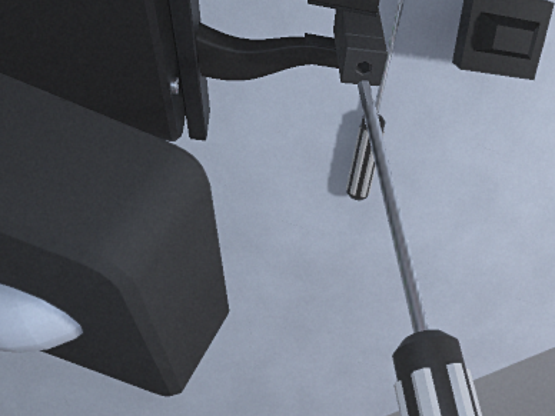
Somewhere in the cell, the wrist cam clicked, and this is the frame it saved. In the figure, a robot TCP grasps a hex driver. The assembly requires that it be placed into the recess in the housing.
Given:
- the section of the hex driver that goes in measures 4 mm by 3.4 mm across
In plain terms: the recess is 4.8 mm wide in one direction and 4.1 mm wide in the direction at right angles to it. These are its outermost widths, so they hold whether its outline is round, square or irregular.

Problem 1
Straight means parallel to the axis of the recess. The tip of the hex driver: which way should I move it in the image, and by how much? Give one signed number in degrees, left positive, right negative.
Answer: -2.8°
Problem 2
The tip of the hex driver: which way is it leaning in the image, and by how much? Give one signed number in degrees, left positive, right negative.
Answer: 2.8°
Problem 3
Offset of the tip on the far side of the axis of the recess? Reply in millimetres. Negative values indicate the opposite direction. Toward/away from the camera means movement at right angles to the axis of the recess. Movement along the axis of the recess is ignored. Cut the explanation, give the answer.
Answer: -0.8
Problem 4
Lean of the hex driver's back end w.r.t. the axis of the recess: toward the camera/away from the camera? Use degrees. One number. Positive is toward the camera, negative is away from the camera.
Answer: -1.0
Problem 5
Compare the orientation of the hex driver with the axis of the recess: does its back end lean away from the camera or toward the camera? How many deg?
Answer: 1.0° away
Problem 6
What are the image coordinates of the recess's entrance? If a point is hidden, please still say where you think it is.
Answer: (363, 68)
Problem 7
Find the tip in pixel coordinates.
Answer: (363, 84)
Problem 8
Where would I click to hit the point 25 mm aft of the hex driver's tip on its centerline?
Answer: (378, 149)
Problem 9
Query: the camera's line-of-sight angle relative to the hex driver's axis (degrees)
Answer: 44.8
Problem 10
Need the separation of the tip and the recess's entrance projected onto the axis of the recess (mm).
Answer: 7.4
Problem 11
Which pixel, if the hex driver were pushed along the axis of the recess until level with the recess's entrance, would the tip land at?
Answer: (360, 66)
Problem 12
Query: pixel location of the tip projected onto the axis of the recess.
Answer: (366, 86)
